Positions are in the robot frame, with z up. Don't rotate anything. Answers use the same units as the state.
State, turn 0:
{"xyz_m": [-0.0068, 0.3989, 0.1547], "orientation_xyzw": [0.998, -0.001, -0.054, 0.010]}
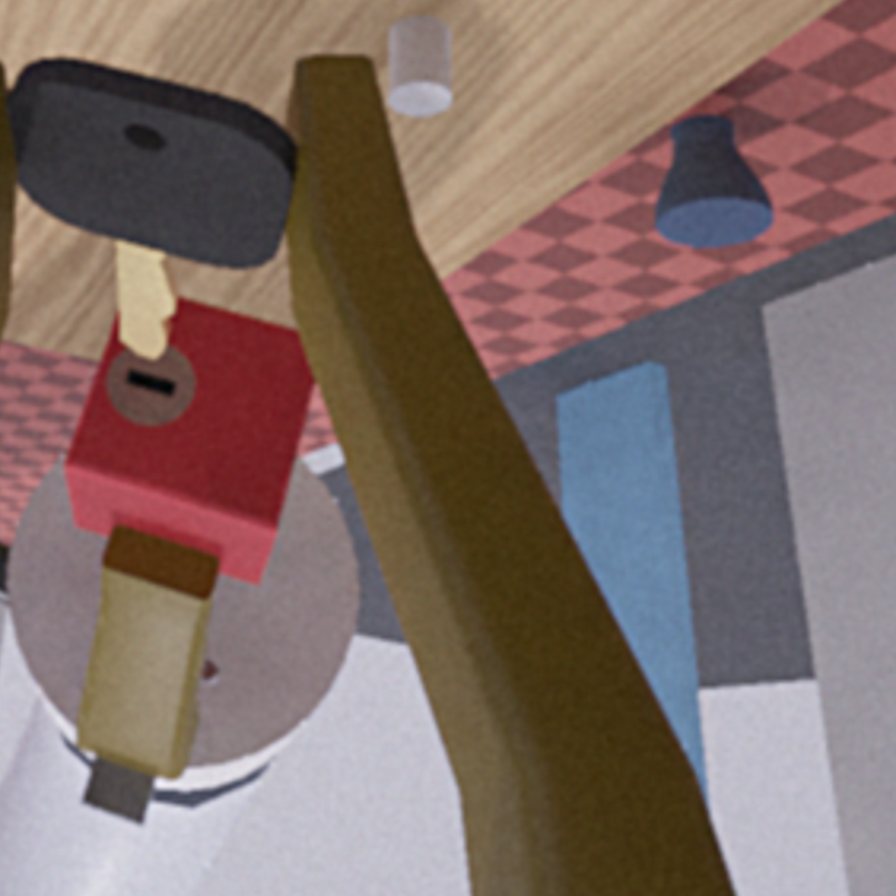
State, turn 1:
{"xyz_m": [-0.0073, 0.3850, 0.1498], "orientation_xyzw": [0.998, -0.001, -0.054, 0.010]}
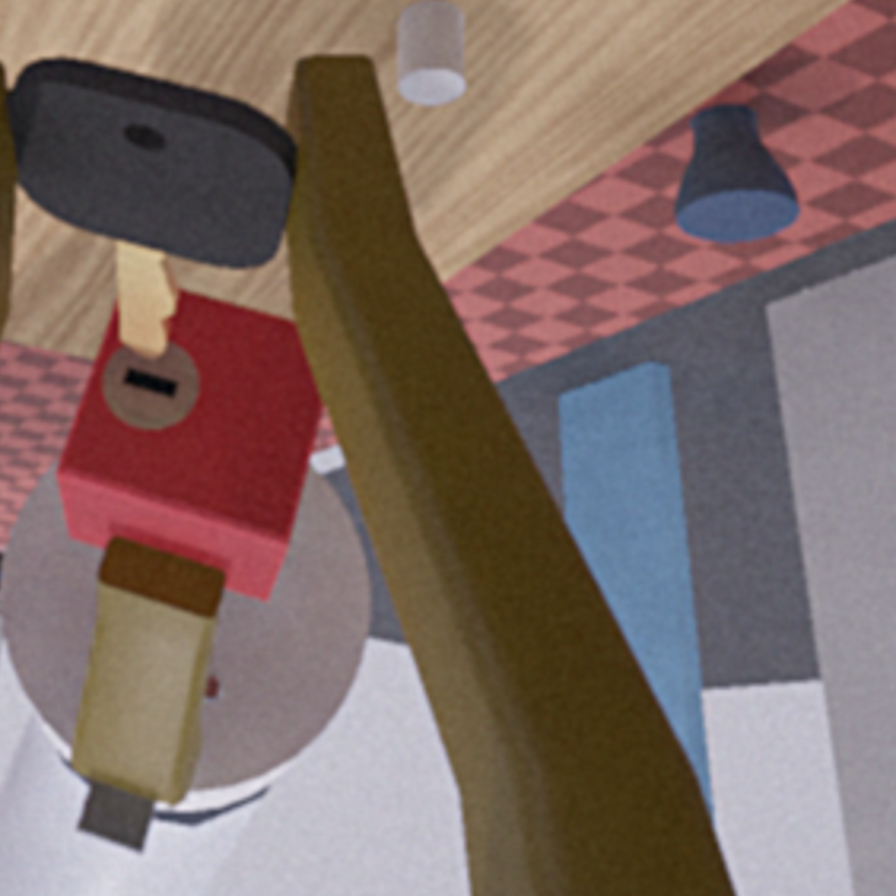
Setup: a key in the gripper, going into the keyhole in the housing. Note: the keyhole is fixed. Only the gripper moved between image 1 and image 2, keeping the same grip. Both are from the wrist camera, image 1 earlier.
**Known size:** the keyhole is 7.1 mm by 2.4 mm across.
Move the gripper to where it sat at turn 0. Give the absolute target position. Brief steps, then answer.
Now at [-0.0073, 0.3850, 0.1498]
Move by [0.0005, 0.0139, 0.0049]
x: -0.0073 + 0.0005 = -0.0068
y: 0.3850 + 0.0139 = 0.3989
z: 0.1498 + 0.0049 = 0.1547
So: [-0.0068, 0.3989, 0.1547]
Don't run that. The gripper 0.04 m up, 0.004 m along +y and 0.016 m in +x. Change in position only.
[0.0160, 0.0040, 0.0400]
